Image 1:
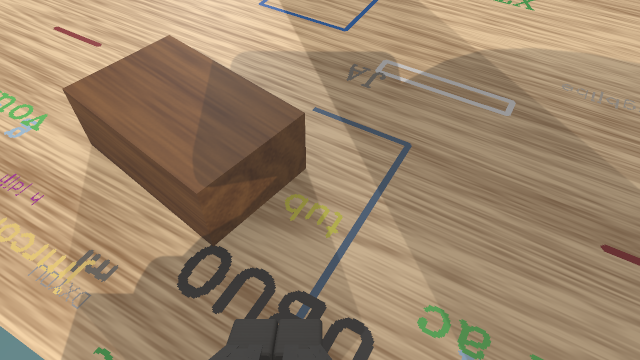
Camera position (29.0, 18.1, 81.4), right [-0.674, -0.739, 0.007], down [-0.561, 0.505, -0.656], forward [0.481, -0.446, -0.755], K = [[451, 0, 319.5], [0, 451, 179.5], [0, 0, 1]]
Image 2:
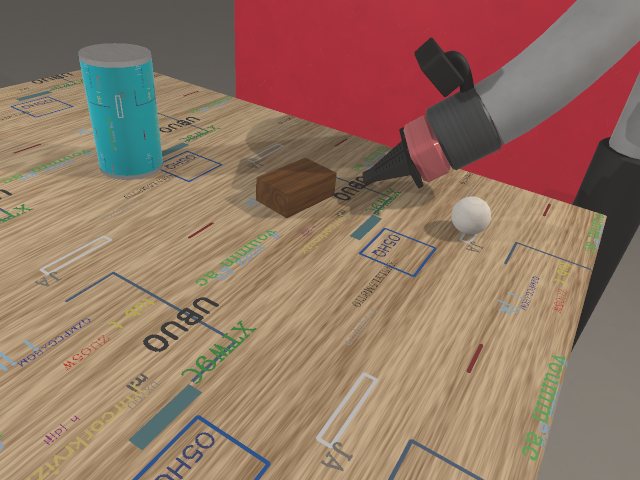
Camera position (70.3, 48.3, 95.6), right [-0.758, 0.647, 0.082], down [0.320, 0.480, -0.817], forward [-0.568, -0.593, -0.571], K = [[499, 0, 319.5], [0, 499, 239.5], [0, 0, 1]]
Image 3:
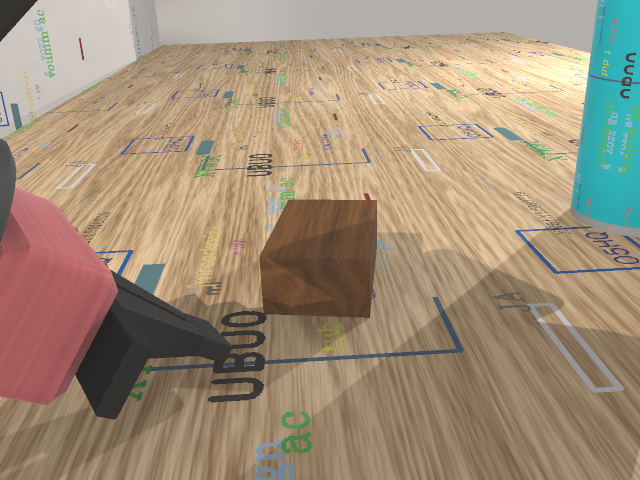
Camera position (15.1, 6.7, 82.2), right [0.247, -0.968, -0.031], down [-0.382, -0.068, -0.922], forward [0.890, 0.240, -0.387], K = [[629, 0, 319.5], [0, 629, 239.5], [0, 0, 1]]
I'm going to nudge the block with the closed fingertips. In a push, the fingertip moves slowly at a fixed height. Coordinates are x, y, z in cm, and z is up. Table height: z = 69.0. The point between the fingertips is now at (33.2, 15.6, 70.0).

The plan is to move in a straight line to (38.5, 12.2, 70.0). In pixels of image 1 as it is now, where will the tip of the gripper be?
(257, 157)

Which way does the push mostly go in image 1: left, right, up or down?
up

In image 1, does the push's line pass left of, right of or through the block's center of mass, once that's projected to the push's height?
Right of it

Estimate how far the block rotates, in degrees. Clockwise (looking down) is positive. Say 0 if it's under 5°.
-12
